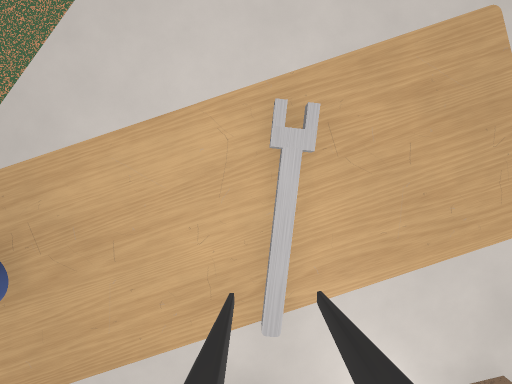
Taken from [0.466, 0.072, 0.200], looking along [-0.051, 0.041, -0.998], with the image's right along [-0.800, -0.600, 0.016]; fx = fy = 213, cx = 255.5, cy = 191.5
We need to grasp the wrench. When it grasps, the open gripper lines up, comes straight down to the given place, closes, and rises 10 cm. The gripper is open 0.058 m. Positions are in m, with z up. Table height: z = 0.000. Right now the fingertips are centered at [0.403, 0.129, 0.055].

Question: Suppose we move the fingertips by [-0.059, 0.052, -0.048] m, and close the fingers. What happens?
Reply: The fingers miss it, and close on air.

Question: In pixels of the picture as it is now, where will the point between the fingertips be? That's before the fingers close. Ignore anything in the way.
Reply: [286, 347]

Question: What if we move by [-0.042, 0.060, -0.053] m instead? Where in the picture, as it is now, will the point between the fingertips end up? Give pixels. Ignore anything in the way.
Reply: [267, 340]

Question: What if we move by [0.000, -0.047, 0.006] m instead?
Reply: [318, 247]

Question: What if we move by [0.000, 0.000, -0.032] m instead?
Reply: [271, 276]
